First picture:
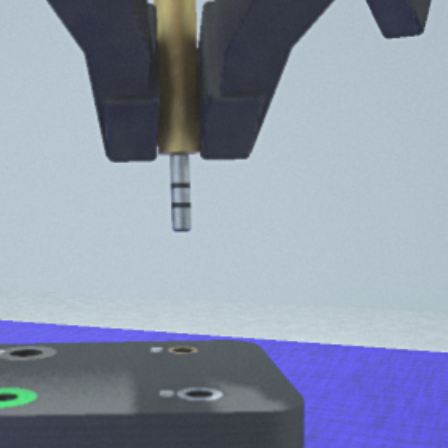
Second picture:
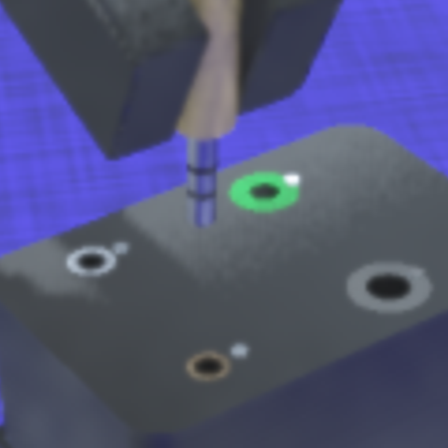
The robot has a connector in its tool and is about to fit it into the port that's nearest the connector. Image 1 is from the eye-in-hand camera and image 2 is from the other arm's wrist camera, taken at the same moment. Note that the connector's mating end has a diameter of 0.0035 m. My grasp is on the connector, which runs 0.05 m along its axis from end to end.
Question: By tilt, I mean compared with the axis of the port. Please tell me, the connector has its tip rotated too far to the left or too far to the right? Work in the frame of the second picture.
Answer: Too far to the left.

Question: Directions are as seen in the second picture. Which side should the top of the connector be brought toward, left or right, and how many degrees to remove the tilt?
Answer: Left, 3°

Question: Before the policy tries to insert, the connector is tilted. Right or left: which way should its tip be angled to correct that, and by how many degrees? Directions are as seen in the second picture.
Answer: Right, 3 degrees

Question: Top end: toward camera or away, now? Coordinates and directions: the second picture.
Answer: toward

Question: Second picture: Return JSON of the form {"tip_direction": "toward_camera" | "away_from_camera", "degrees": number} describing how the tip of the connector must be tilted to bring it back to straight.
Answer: {"tip_direction": "toward_camera", "degrees": 4}

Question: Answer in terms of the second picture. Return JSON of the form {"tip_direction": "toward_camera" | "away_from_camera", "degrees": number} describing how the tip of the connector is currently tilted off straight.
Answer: {"tip_direction": "away_from_camera", "degrees": 4}
